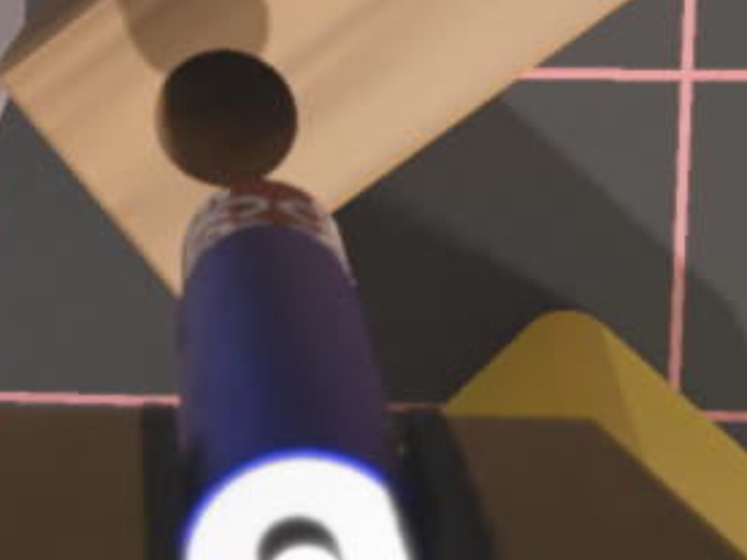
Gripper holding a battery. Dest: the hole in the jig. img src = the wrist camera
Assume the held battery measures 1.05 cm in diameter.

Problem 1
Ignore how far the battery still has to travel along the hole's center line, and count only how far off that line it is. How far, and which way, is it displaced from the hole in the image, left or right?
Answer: 3.9 mm right
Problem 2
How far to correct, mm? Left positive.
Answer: 3.9 mm
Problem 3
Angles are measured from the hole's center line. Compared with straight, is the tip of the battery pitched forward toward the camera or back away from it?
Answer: The tip is pitched back away from the camera.
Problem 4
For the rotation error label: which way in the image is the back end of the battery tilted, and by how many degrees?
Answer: Right, 4°
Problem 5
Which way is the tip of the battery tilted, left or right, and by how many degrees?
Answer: Left, 4 degrees
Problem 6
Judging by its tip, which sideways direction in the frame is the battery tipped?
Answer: Left
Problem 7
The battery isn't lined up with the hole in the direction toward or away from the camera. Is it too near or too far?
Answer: Too far
